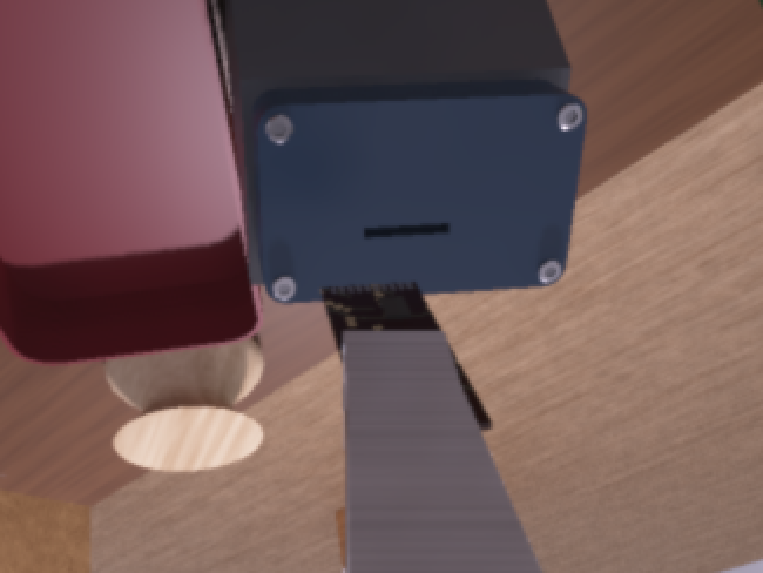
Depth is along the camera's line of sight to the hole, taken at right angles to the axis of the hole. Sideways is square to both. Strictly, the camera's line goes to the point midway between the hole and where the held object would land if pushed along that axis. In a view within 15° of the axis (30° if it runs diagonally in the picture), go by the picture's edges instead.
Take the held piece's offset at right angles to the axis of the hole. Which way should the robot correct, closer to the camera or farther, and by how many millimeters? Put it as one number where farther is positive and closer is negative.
+9 mm

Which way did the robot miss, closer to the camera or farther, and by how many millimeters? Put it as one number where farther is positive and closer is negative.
-9 mm

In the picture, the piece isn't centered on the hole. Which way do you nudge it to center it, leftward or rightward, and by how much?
Rightward, 16 mm
